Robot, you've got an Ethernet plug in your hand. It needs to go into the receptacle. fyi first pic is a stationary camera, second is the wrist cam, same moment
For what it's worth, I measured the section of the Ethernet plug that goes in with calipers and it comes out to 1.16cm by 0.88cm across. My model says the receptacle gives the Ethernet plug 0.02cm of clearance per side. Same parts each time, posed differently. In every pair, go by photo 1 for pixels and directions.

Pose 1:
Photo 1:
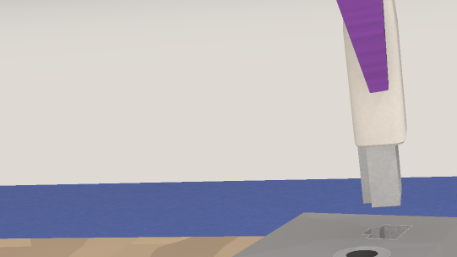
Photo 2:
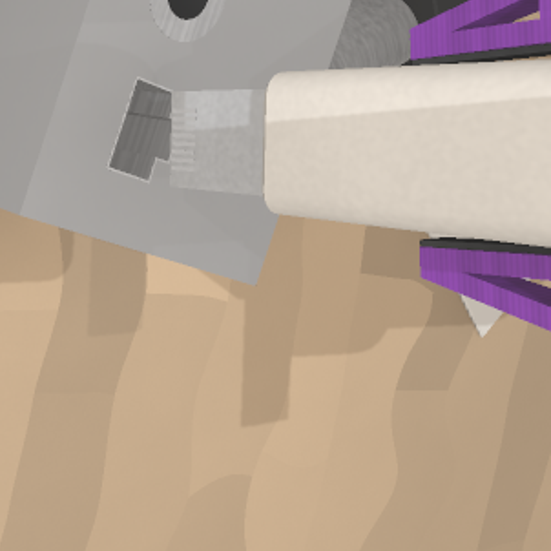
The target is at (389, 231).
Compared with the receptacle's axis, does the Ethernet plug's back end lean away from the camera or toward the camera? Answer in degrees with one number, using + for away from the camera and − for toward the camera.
-6
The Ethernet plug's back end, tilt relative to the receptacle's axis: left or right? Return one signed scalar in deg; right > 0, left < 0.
-2
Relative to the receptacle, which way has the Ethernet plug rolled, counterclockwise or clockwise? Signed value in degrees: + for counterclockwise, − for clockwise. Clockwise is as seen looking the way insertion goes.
+16
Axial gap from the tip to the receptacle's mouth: 8.0 mm

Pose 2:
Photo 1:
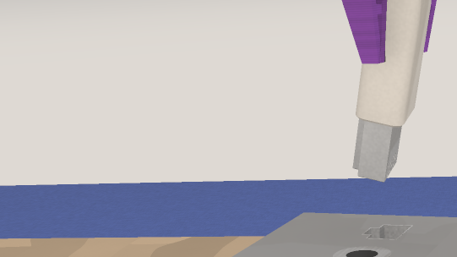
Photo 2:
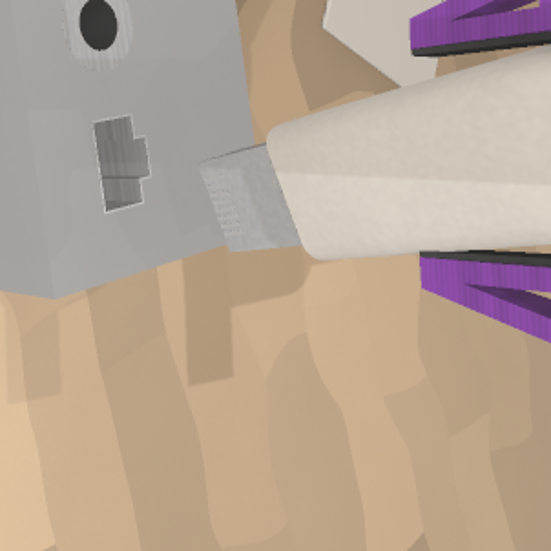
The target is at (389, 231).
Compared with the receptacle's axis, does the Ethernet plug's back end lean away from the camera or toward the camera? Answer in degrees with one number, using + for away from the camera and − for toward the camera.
-15
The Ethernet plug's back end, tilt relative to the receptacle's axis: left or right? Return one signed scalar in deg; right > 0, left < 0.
+10
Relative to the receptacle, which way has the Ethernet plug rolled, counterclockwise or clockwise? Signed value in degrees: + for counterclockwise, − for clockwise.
+5
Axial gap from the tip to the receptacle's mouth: 13.8 mm

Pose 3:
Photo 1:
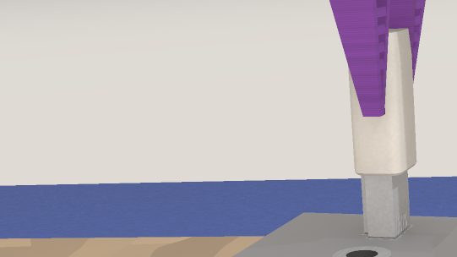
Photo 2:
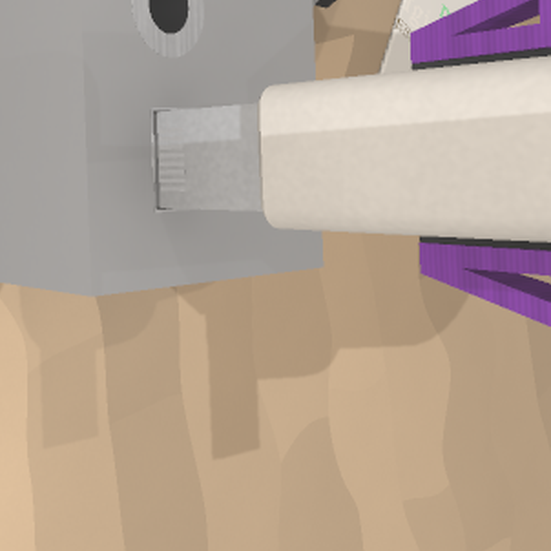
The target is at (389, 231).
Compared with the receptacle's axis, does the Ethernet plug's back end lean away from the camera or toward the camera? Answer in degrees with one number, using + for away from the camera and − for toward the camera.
0
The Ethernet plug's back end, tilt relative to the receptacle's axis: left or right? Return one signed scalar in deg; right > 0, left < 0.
0
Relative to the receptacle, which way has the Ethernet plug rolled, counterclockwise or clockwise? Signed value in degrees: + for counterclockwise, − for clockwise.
0
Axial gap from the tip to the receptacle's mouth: 0.2 mm
